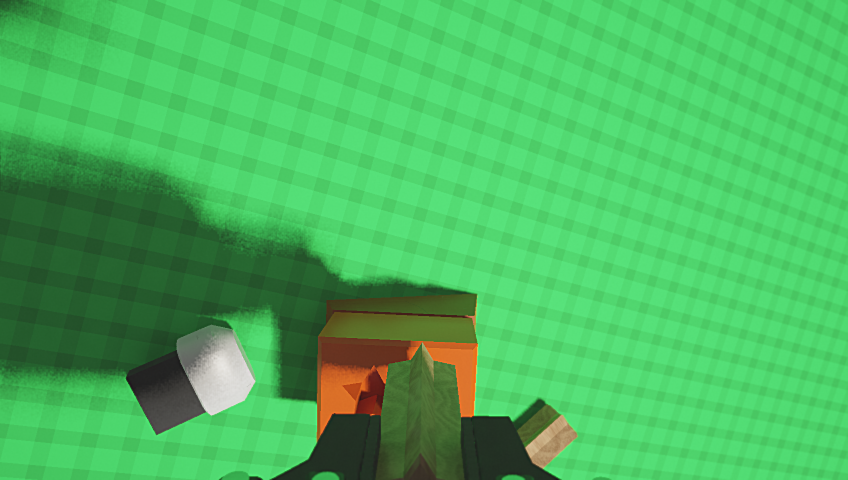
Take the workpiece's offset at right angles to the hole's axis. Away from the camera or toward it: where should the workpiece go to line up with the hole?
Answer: Away from it
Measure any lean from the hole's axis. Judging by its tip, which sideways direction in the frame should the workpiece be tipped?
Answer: Right
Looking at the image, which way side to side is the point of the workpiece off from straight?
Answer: Left
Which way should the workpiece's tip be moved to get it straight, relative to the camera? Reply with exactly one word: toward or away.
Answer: away
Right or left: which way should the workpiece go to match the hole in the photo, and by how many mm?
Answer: Left, 13 mm
